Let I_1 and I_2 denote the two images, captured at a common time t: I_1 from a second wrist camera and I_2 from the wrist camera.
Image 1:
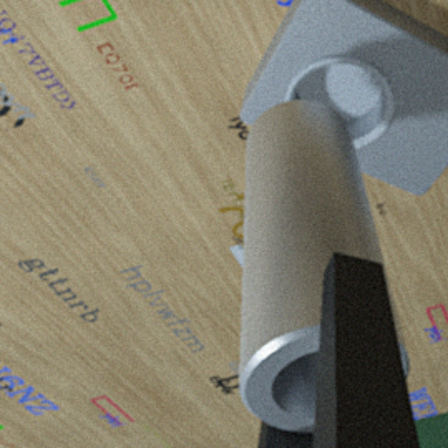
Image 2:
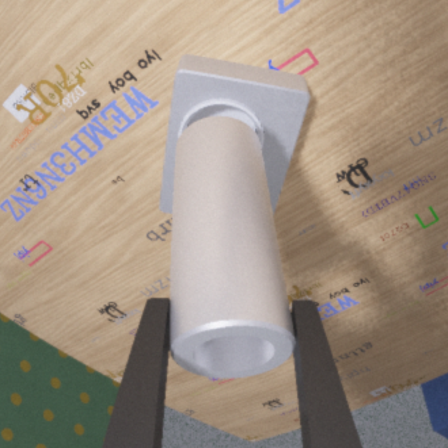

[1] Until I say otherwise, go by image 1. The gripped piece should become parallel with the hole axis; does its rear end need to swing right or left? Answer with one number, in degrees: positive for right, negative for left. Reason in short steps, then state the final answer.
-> Leading end at [300, 146]
50 mm back along its center line: [311, 241]
If it were straight, that would be at [294, 248]
The difference has a component of 16.6 px right
At about 3.56 px/mm, that's 16.6 / 3.56 = 4.7 mm
Its rear end leans asin(4.7 / 50) = 5° that way, so its leading end points left
So: -5
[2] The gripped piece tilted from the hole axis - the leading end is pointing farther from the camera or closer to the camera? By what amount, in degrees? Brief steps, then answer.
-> If it were straight, the gripped piece would be seen about 36° from end-on
It's seen about 33° from end-on
Its rear end leans 36 - 33 = 3° closer to the camera, so its leading end points farther from the camera
So: 3° farther
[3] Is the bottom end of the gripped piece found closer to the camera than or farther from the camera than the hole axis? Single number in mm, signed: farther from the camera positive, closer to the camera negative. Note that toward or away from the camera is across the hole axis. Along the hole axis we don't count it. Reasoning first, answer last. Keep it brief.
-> Image 1: leading end at [300, 146], hole at [340, 107]
Image 2: leading end at [218, 151], hole at [221, 139]
Let g be the gap along the axis, d the offset away from image 1's camera, and s the offset to the right in image 1
s ≈ -15.2 mm
In image 1 it looks 13.1 mm out along the axis: 0.53 g + 0.85 d + 0.05 s = 13.1
In image 2 it looks -0.8 mm across the axis (right is positive): -0.93 d + 0.37 s = -0.8
Solving: g = 34.5 mm, d = -5.2 mm
So: -5.2
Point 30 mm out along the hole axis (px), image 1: [342, 150]
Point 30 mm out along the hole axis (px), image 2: [218, 174]
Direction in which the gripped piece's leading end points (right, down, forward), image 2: [-0.14, -0.65, 0.74]
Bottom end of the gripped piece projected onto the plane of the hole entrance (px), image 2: [221, 112]
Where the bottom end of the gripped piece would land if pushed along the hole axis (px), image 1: [303, 95]
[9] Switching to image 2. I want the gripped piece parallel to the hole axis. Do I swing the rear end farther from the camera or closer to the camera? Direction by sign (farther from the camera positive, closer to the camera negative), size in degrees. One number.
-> -4
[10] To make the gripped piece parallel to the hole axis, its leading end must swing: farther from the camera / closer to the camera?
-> Farther
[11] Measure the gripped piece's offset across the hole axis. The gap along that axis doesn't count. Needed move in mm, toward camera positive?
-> -16.1 mm
